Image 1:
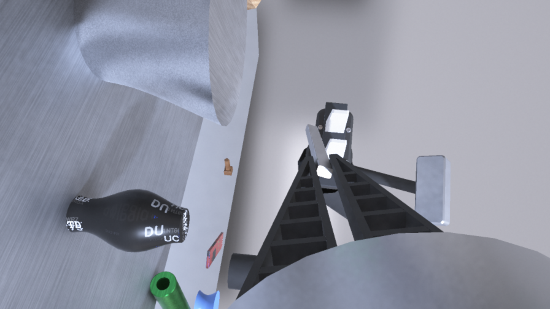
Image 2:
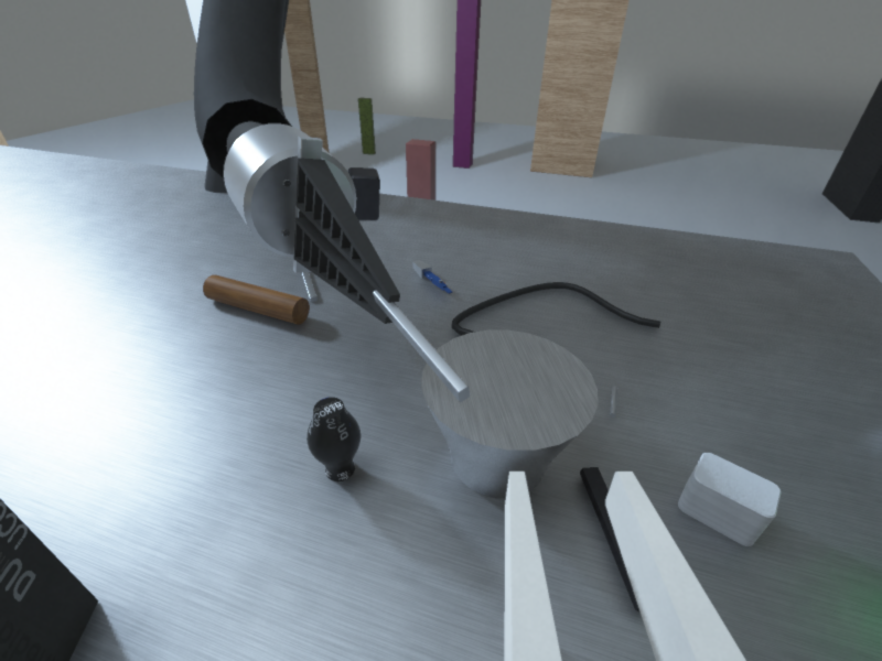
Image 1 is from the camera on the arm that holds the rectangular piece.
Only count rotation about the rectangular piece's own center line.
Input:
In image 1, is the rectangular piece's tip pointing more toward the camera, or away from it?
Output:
away
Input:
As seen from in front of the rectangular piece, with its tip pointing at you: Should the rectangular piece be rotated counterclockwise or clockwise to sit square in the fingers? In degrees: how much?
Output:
clockwise, 23°
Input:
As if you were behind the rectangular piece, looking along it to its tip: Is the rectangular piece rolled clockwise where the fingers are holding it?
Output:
yes
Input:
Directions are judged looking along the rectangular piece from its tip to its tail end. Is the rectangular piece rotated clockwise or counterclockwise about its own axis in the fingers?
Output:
counterclockwise
